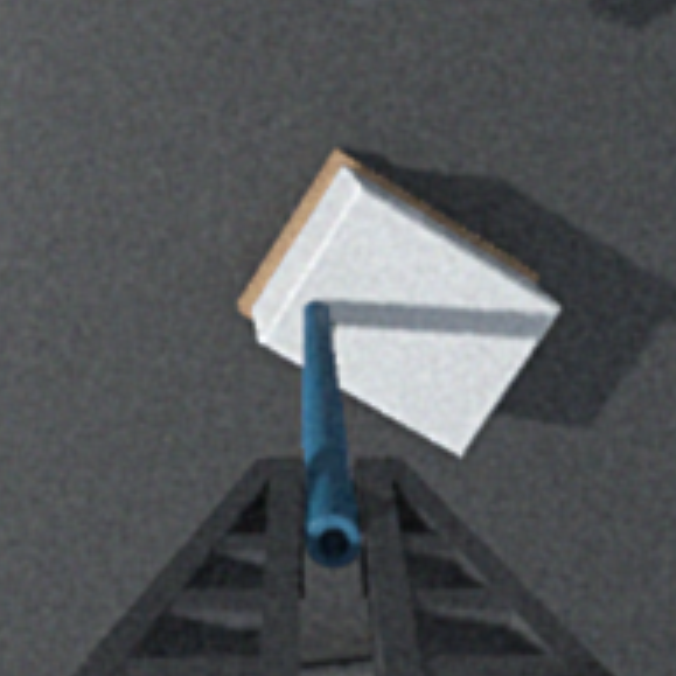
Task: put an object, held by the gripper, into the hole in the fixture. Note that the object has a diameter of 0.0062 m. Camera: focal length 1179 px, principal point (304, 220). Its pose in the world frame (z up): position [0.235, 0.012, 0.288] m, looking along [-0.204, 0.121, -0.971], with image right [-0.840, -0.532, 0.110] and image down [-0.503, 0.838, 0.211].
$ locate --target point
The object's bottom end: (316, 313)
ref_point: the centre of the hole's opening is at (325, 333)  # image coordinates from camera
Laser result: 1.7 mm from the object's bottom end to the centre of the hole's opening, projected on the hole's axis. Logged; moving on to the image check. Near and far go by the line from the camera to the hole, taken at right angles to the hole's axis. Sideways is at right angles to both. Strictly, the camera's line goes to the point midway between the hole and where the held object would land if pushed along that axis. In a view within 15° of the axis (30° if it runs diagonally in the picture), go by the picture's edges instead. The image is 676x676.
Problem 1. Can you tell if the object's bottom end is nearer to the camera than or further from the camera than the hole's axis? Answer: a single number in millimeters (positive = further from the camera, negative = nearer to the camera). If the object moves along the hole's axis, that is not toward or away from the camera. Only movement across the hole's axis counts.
-6
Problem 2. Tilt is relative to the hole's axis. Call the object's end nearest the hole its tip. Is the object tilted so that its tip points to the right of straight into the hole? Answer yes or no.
yes
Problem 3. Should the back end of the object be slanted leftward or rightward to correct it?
It should be slanted rightward.
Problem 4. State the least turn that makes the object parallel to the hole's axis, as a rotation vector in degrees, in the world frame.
[-2, -8, 0]
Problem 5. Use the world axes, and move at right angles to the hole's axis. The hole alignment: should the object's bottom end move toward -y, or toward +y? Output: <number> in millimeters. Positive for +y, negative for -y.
3
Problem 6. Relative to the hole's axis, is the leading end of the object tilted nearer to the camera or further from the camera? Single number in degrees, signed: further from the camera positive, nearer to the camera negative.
8
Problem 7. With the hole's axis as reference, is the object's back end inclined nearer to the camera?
Yes
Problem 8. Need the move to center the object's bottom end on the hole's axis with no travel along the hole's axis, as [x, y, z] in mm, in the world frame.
[-4.7, 3.2, 0.0]
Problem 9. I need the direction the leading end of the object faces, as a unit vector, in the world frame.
[-0.14, 0.03, -0.99]
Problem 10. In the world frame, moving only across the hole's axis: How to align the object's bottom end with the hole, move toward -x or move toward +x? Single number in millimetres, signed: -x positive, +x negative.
5
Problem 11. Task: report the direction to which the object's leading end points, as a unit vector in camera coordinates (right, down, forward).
[0.00, -0.11, 0.99]
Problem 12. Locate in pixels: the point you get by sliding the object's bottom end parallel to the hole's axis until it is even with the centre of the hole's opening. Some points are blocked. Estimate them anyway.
(315, 310)
